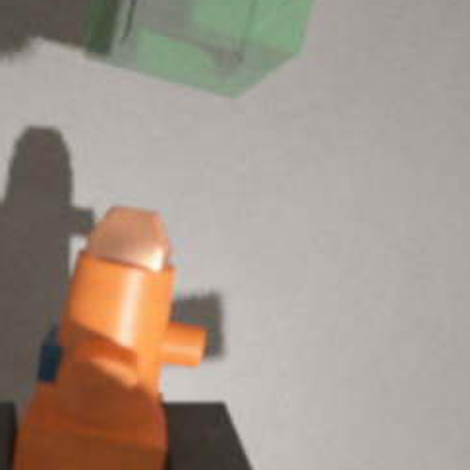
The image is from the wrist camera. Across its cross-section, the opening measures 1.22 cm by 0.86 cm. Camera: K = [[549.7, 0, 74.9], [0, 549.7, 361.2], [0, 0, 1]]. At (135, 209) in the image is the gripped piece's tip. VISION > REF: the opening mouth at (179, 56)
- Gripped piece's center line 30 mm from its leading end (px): (96, 419)
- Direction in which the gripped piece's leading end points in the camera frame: [0.15, -0.92, -0.37]
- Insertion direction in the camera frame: [0.21, -0.96, -0.16]
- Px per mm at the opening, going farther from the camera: 3.8
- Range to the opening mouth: 6.9 cm
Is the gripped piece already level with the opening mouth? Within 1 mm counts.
No
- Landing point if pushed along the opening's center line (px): (165, 77)
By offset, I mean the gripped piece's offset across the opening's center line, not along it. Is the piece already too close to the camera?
No
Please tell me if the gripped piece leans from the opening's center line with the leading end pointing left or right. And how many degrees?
Left, 2 degrees
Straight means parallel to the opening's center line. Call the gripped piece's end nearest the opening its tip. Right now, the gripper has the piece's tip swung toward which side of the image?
Left
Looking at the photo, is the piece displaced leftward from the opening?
Yes
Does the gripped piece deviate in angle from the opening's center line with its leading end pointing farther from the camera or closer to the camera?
Closer
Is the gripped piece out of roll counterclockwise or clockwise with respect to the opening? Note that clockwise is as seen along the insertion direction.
Counterclockwise
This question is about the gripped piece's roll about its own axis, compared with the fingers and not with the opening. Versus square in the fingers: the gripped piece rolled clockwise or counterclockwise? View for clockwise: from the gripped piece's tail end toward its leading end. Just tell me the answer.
Counterclockwise
